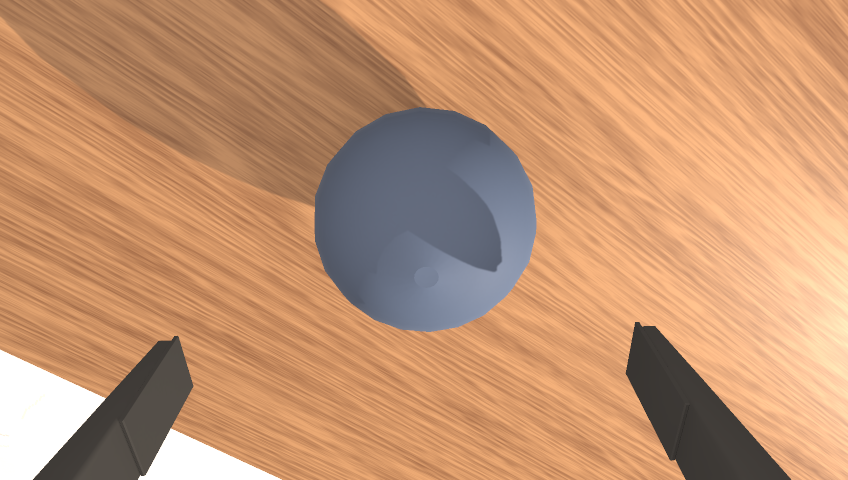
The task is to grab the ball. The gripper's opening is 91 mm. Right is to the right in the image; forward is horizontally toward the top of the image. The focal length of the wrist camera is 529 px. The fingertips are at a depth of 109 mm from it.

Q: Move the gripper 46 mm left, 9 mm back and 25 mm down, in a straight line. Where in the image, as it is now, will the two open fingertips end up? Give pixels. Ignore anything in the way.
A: [49, 327] and [407, 316]

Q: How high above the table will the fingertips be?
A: 41 mm

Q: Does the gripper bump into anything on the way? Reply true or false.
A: true

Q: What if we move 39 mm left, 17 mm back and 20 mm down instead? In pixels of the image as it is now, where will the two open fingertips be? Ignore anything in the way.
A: [77, 364] and [436, 353]

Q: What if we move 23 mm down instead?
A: [222, 300] and [596, 288]

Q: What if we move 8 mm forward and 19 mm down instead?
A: [211, 277] and [606, 265]

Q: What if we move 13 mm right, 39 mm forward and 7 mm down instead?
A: [225, 167] and [723, 151]
